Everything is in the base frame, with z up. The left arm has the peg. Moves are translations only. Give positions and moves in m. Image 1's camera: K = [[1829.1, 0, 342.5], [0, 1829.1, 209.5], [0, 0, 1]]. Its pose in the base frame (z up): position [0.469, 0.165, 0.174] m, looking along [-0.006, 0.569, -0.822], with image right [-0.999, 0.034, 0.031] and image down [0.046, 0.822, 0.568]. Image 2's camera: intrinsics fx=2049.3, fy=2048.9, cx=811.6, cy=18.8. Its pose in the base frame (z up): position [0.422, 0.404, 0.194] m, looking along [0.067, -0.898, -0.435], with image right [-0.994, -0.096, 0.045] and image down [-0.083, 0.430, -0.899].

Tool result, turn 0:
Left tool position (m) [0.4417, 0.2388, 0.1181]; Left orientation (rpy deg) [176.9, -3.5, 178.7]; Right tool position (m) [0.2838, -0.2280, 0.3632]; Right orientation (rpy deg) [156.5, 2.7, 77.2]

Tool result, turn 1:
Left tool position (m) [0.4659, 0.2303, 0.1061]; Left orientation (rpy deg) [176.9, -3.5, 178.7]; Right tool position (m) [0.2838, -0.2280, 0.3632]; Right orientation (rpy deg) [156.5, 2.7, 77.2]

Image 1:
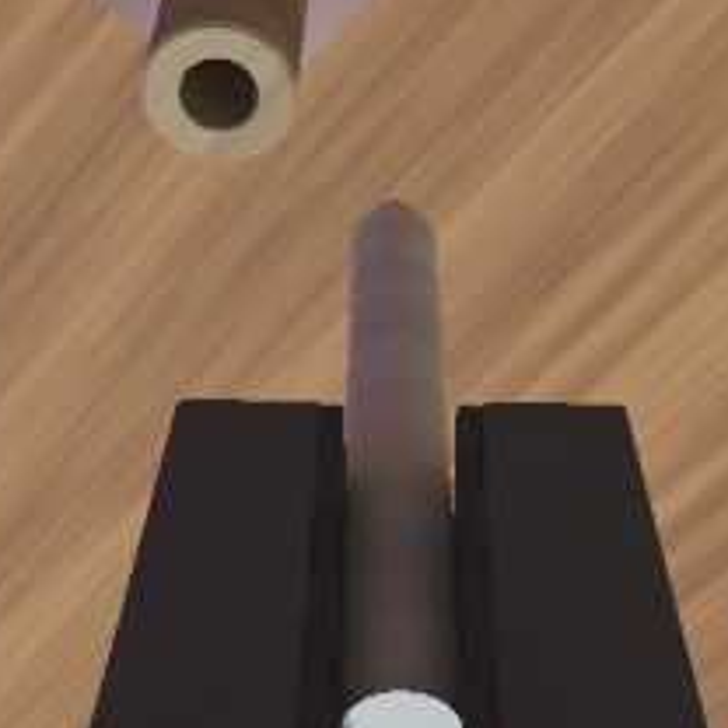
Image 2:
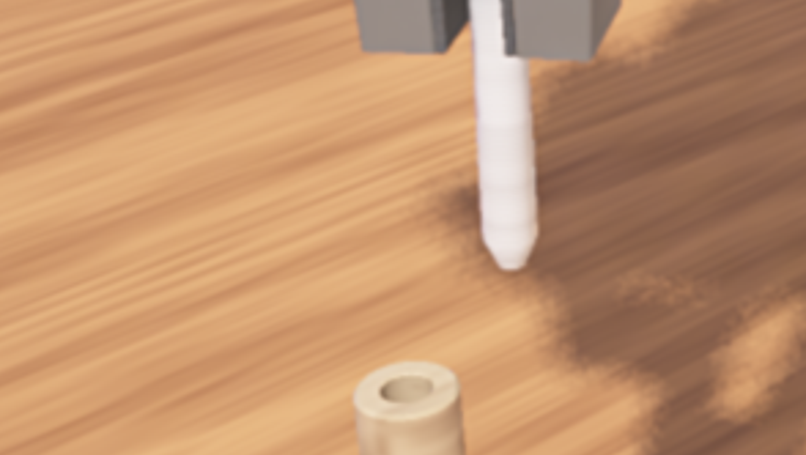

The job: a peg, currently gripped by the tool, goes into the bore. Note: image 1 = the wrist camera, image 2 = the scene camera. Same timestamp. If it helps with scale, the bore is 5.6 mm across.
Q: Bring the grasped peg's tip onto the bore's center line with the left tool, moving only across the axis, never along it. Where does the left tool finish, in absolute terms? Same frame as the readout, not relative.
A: [0.4783, 0.2298, 0.1053]
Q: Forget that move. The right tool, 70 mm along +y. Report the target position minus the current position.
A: [0.0000, 0.0700, 0.0000]
